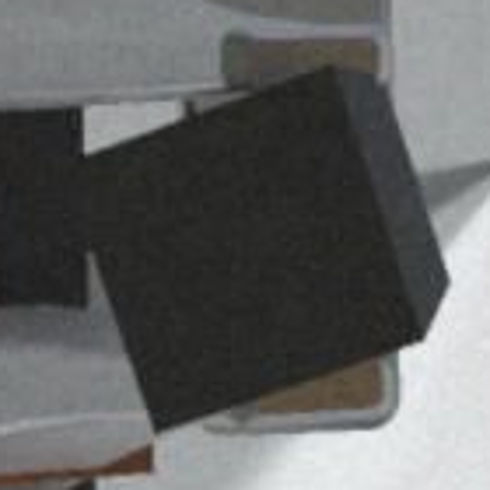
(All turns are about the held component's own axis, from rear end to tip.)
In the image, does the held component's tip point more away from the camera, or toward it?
toward
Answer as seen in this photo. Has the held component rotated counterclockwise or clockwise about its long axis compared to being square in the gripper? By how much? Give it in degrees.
counterclockwise, 18°
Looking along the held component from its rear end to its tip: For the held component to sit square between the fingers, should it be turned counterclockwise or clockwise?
counterclockwise
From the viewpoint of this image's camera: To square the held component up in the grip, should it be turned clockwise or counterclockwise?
clockwise
